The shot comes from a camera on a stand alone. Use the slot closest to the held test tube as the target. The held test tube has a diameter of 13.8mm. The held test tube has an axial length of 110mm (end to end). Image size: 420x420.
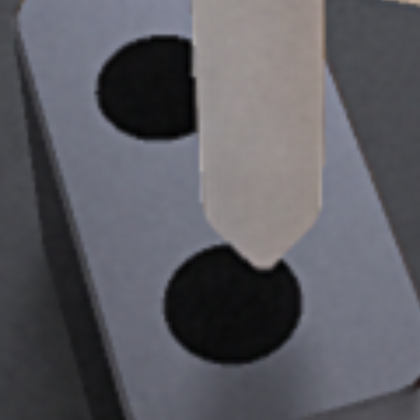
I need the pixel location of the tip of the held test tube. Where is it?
(263, 255)

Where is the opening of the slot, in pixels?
(233, 303)

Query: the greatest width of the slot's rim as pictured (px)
140

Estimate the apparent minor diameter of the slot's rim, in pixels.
122

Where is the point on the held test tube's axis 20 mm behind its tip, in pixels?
(261, 159)

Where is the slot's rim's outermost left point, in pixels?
(162, 306)

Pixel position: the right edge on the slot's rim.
(303, 300)

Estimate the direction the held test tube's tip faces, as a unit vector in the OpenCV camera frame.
[-0.01, 0.68, 0.73]

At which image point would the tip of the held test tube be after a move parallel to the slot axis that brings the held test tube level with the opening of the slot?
(264, 284)

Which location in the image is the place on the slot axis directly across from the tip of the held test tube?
(231, 273)

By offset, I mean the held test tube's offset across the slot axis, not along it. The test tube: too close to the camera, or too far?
Too far

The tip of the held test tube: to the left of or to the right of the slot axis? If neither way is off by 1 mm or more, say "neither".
Right
